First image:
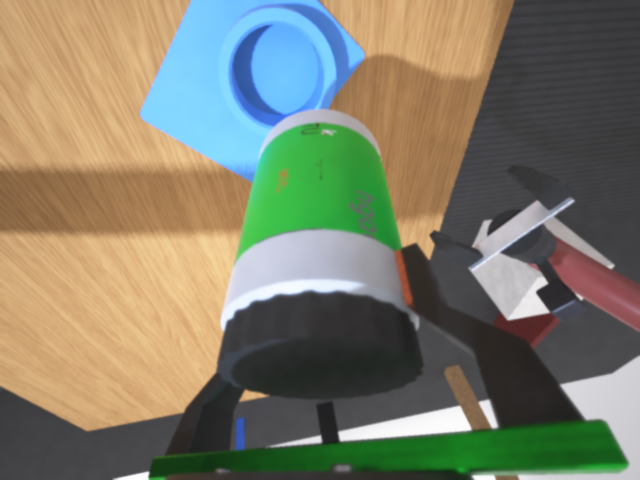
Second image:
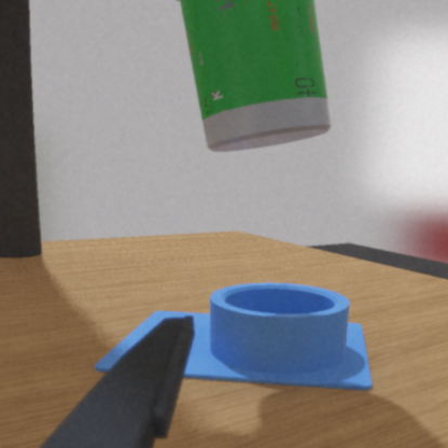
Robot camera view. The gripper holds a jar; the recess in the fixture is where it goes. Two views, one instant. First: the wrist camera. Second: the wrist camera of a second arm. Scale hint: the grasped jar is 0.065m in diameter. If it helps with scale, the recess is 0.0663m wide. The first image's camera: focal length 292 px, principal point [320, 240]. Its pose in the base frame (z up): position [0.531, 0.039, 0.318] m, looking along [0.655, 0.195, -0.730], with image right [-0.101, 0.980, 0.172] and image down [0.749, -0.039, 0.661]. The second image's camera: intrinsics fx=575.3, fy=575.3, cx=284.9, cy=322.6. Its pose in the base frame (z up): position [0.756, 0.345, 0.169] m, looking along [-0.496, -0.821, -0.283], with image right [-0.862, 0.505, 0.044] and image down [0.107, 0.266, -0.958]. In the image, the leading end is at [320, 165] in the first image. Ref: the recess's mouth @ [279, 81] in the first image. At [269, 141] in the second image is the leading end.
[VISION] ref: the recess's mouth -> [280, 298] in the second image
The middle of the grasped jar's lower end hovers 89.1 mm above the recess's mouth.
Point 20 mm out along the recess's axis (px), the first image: [281, 89]
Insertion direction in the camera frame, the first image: [-0.17, -0.66, 0.73]
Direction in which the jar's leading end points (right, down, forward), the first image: [0.00, -0.76, 0.65]
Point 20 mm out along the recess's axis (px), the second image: [281, 265]
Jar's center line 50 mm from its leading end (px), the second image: [253, 37]
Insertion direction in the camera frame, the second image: [-0.04, 0.96, 0.28]
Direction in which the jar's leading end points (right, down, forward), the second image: [0.16, 0.96, 0.22]
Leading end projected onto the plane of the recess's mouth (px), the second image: [264, 307]
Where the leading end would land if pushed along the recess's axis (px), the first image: [300, 110]

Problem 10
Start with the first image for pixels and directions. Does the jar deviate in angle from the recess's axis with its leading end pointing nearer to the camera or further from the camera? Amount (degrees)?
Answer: Nearer, 5 degrees

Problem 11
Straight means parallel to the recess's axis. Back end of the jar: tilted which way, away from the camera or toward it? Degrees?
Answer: Away from the camera, 5°

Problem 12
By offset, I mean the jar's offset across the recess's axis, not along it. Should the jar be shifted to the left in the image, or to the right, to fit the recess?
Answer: It should be shifted to the left.

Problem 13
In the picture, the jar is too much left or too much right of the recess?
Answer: Too much right

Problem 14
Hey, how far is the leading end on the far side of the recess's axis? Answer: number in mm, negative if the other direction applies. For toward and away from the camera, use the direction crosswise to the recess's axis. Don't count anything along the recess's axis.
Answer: 23.8

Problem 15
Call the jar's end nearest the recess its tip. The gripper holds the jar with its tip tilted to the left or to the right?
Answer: The tip is tilted to the right.

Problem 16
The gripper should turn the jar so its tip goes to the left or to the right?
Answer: So the tip goes to the left.

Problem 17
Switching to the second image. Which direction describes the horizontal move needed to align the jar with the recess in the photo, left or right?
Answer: Right

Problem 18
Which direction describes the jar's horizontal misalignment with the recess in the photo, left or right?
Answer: Left

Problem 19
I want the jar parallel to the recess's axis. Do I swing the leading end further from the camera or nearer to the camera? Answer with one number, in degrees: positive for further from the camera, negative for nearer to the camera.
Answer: 4

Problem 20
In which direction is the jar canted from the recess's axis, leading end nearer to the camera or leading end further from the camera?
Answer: Nearer
